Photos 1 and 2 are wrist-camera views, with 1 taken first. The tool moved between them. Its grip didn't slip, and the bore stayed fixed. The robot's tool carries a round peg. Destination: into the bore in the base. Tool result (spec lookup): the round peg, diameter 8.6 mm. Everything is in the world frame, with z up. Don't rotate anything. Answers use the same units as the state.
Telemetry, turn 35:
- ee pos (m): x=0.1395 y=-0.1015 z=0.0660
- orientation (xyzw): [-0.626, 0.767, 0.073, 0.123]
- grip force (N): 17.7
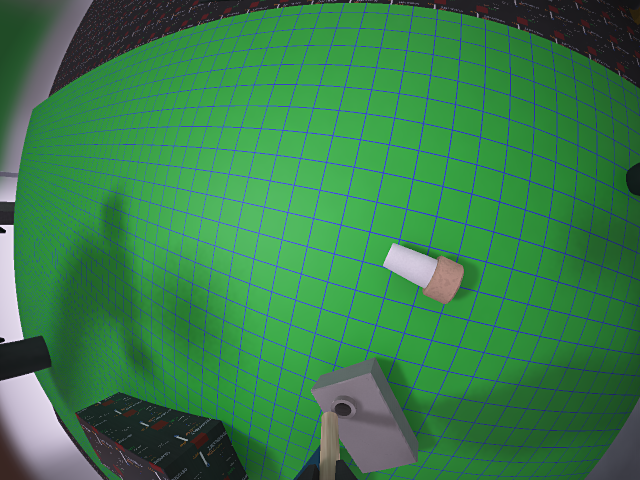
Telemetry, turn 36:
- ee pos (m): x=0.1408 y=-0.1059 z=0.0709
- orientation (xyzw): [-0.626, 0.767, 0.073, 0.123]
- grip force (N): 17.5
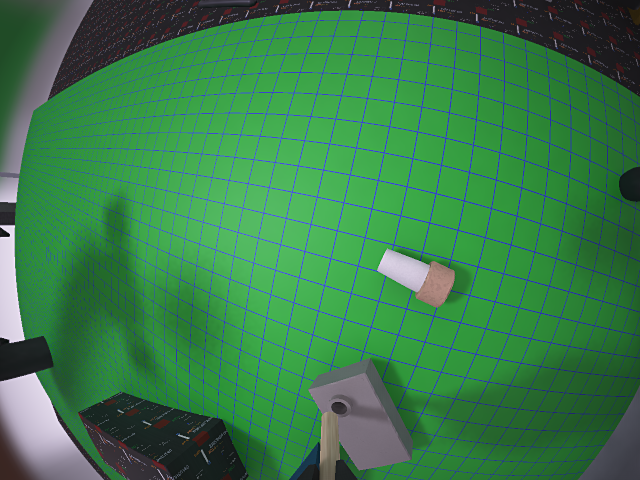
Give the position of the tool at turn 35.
x=0.1395 y=-0.1015 z=0.0660
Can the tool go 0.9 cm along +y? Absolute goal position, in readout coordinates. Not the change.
x=0.1408 y=-0.0969 z=0.0709
